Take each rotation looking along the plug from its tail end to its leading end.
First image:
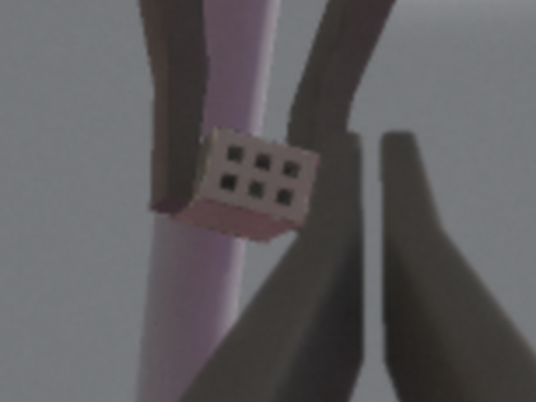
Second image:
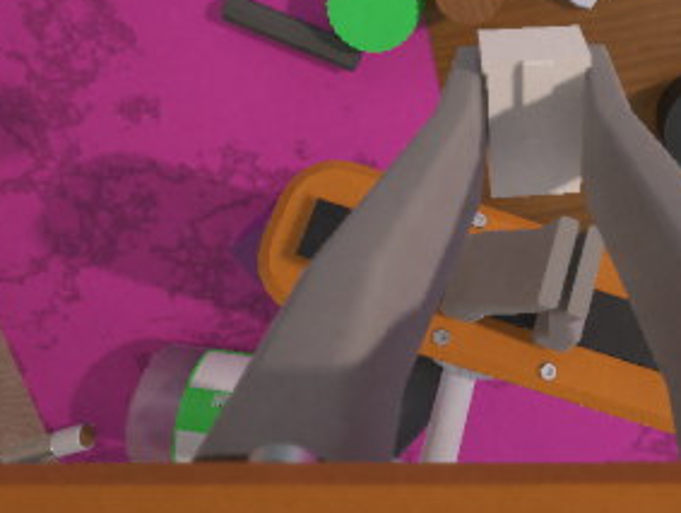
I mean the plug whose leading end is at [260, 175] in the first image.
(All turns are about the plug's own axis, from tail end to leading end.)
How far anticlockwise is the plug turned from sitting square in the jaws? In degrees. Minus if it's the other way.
7

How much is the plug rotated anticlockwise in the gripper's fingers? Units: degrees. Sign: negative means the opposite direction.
7
